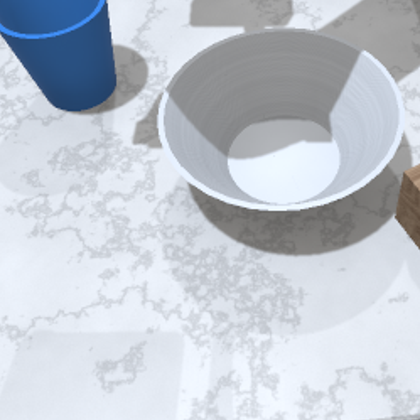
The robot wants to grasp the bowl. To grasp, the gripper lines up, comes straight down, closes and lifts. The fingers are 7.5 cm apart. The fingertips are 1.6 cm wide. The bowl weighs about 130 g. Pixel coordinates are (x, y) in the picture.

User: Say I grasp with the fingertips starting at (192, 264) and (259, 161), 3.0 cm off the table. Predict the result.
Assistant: It swings in the fingers, since they grip too far from its center of mass.
